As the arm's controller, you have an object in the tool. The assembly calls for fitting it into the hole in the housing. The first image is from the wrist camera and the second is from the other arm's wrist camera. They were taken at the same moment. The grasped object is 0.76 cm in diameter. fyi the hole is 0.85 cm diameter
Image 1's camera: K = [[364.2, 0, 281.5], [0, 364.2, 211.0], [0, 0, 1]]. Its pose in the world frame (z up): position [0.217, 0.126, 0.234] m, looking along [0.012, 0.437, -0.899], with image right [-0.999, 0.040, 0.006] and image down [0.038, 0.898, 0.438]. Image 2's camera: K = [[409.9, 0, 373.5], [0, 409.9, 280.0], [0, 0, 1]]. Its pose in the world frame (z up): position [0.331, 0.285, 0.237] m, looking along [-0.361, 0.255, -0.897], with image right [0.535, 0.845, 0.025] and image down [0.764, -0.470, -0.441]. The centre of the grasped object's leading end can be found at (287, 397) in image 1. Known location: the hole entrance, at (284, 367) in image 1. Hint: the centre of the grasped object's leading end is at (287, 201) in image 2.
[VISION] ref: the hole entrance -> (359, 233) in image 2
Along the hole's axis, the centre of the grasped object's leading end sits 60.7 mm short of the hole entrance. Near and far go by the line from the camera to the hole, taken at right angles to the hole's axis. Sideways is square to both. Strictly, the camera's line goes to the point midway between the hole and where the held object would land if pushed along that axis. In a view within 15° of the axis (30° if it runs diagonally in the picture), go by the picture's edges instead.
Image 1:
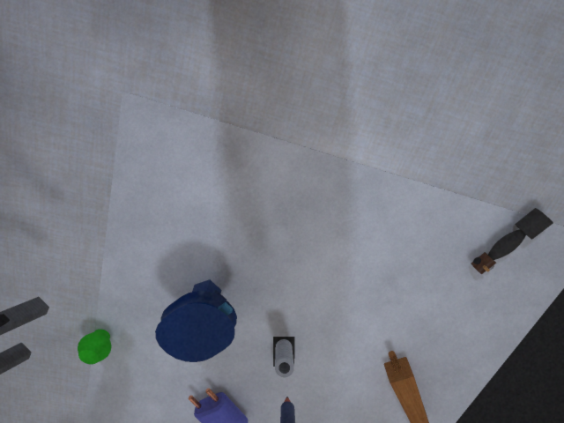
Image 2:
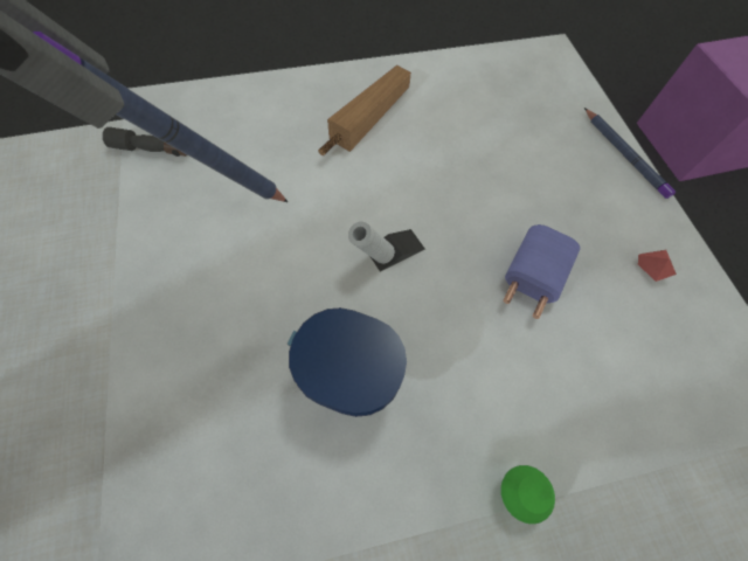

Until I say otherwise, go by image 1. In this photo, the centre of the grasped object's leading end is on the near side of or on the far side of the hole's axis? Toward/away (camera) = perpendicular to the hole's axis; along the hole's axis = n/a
Near side

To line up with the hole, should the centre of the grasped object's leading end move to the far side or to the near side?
Far side

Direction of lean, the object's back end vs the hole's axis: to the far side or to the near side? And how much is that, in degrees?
2° to the near side
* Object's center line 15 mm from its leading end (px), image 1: (287, 410)
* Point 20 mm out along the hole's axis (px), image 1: (284, 380)
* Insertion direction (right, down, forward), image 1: [-0.01, 0.00, 1.00]
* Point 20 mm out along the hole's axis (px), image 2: (344, 221)
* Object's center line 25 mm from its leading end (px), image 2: (249, 178)
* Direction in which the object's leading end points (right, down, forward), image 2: [0.38, 0.17, 0.91]
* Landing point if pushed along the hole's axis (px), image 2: (346, 242)
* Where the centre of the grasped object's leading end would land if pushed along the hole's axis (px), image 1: (285, 355)
